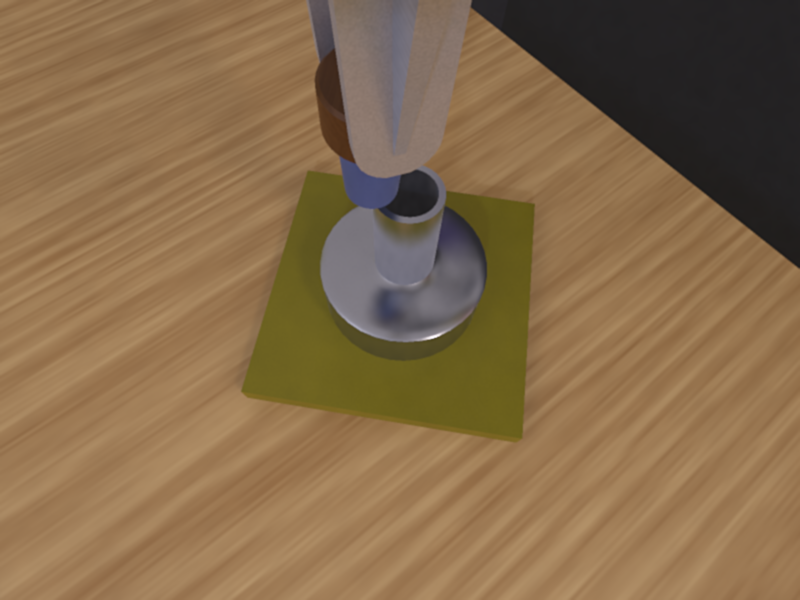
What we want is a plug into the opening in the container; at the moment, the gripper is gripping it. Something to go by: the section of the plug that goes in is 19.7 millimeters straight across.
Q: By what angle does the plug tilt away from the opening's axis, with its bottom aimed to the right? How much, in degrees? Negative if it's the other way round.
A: -2
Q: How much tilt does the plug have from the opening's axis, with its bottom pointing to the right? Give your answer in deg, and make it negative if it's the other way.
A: -2
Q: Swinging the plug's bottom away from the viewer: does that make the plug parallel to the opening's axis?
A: no
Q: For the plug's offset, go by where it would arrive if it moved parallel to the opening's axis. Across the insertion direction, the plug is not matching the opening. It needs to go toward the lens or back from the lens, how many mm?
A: Back from the lens, 2.9 mm.
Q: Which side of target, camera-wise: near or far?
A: Near.
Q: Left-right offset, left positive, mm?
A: 12.6 mm
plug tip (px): (371, 185)
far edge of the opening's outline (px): (409, 168)
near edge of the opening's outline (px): (409, 217)
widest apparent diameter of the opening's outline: 60 px
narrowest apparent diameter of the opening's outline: 49 px
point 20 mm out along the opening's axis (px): (412, 151)
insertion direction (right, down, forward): [-0.03, 0.42, 0.91]
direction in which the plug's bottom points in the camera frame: [-0.06, 0.34, 0.94]
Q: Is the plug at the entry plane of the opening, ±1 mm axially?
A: no
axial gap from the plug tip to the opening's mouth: 6.9 mm
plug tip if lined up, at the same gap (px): (410, 179)
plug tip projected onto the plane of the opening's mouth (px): (372, 198)
